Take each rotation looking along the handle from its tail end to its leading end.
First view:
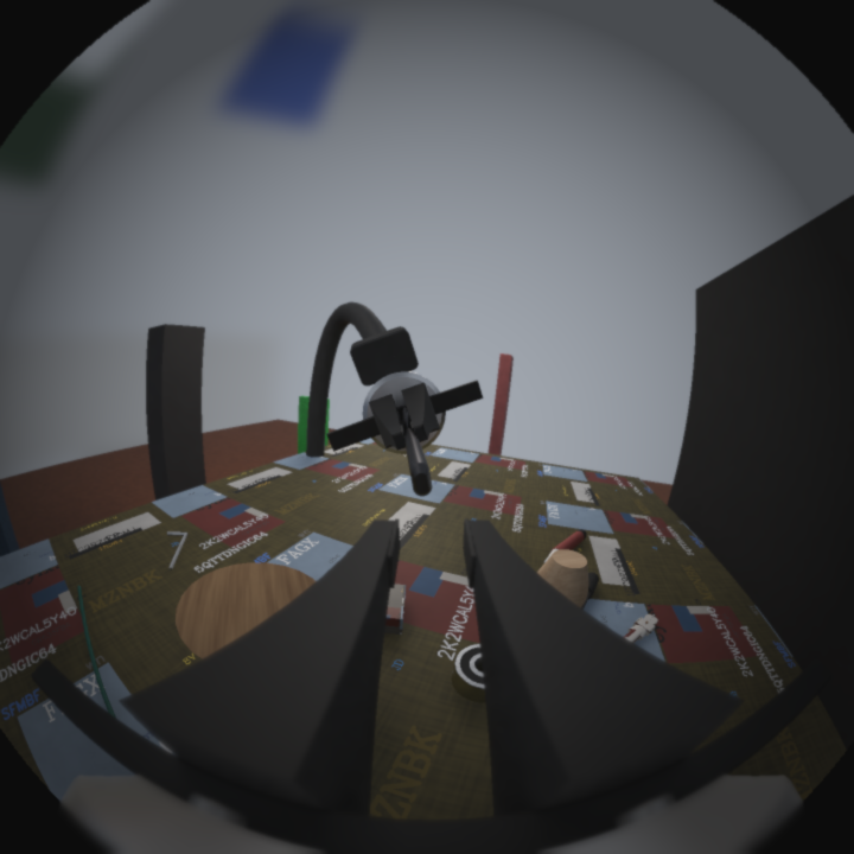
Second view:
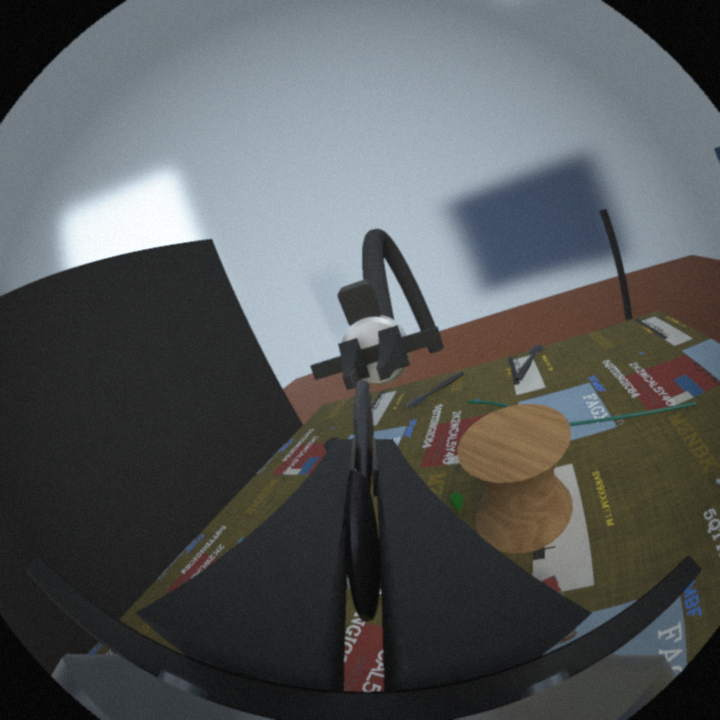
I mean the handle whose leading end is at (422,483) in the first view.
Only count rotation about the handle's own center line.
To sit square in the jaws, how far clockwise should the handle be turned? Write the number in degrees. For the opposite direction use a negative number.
11
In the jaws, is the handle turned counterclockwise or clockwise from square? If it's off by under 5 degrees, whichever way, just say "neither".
counterclockwise
